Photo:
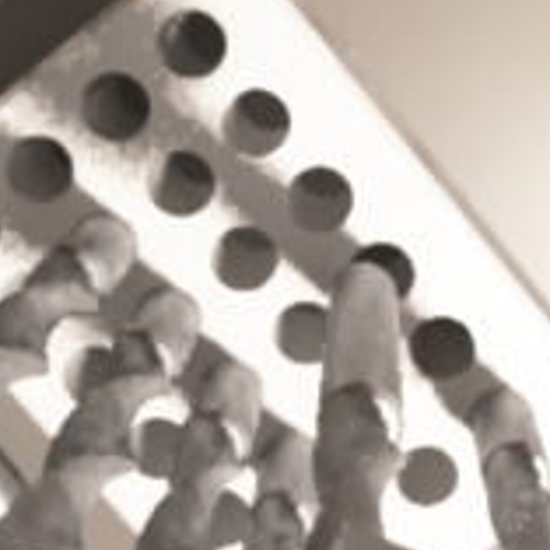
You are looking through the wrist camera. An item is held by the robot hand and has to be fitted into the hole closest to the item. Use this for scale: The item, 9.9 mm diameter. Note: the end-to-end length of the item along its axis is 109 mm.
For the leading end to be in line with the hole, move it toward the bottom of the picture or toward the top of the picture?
Up

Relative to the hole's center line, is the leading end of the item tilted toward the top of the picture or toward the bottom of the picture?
Up

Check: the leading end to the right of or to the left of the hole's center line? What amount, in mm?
3 mm left
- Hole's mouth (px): (381, 274)
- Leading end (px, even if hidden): (362, 293)
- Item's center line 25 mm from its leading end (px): (361, 352)
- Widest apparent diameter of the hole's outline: 69 px
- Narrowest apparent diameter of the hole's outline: 66 px
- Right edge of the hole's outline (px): (416, 274)
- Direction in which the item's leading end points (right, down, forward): [-0.01, -0.21, 0.98]
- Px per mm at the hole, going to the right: 6.7
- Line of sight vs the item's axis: 17°
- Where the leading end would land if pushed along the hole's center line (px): (362, 286)
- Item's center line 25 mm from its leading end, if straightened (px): (360, 346)
